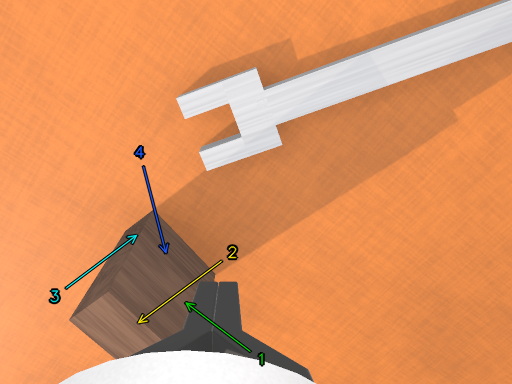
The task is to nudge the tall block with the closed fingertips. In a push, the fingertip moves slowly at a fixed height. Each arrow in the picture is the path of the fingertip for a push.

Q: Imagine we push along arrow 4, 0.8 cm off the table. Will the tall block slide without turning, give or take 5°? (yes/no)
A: no
